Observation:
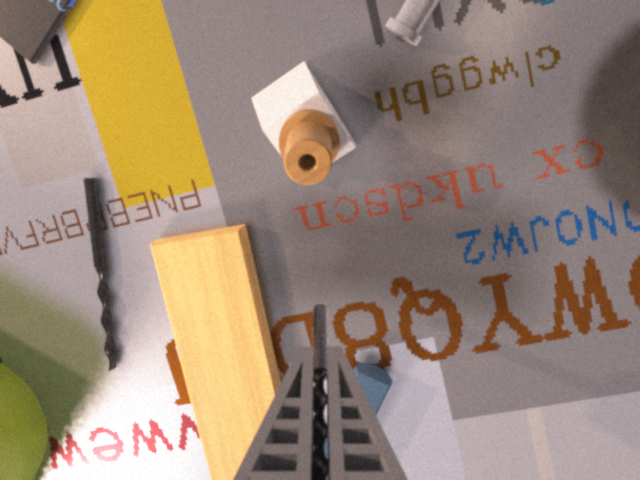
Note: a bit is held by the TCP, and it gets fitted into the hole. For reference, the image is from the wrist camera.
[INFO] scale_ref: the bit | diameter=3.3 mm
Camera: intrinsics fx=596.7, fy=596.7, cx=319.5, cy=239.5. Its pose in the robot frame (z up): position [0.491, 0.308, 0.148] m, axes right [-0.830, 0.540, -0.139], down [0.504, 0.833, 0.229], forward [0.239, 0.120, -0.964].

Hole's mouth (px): (307, 162)
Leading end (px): (320, 309)
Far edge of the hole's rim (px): (307, 170)
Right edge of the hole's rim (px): (316, 162)
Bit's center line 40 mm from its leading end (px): (320, 431)
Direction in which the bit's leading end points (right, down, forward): [0.00, -0.43, 0.90]
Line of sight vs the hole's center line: 18 deg
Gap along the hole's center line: 0.0001 m
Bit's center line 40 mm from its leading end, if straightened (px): (320, 431)
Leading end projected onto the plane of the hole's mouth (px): (320, 308)
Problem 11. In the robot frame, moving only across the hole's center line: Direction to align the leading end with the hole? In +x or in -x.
-x
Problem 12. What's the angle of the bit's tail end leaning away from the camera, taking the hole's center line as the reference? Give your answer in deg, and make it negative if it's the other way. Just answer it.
0
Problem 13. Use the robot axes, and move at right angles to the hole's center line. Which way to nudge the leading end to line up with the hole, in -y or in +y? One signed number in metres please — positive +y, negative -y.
-0.0301
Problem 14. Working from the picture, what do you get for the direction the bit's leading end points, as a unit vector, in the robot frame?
[0.00, -0.25, -0.97]
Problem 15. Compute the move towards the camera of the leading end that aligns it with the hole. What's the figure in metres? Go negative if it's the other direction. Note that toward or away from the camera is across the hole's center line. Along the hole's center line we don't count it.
0.0356
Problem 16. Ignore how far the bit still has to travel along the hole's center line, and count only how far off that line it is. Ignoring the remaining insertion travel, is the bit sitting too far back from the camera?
Yes.
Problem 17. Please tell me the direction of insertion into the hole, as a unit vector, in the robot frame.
[0.00, -0.25, -0.97]
